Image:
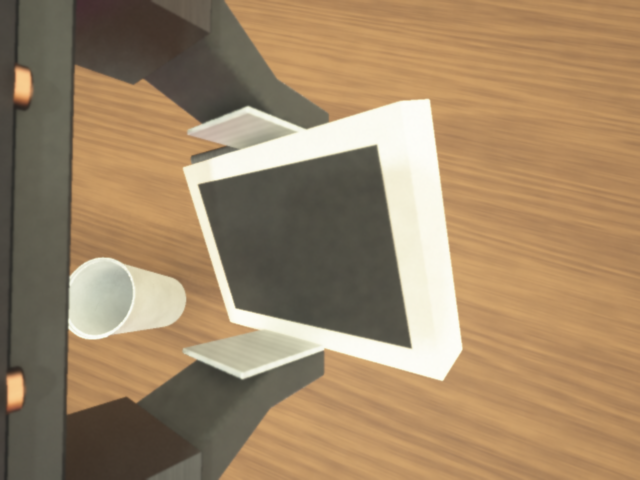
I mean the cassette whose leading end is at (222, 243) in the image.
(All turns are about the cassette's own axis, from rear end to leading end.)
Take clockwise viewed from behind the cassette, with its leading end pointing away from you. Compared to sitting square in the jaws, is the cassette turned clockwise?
no

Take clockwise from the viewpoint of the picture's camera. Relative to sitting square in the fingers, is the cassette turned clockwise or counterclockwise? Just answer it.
counterclockwise

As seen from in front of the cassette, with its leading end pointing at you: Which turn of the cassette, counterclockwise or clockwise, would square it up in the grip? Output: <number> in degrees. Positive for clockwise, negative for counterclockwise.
-20
